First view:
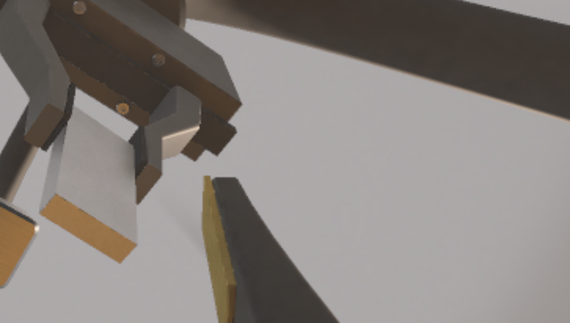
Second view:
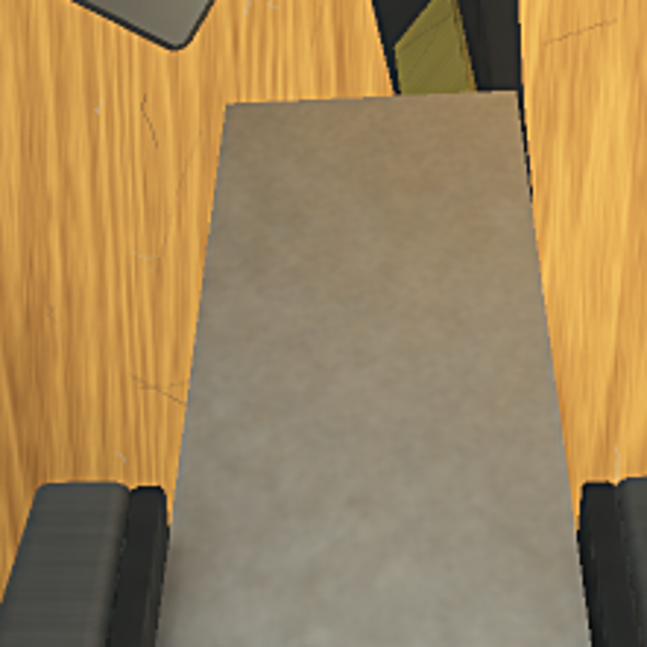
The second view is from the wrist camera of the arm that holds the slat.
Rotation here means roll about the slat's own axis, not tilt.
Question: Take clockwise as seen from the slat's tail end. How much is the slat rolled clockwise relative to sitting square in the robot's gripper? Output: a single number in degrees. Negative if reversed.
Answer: -3
